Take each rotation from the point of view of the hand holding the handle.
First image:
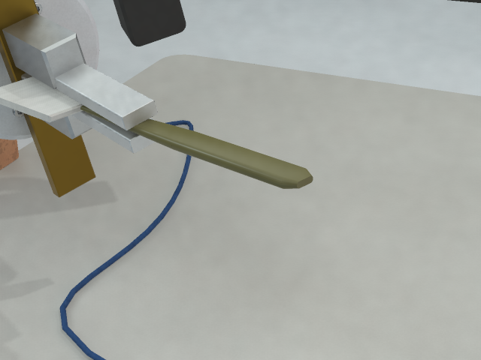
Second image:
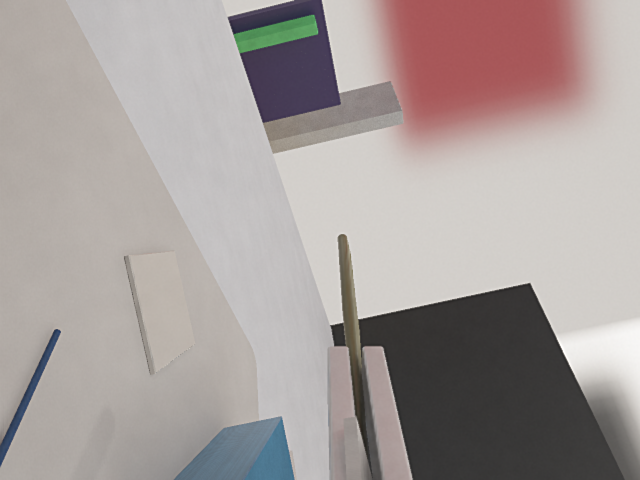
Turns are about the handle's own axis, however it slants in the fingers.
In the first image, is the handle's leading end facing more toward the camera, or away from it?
Toward
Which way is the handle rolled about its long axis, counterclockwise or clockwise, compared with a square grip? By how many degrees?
Counterclockwise, 13 degrees
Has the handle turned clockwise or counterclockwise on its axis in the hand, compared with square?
Counterclockwise
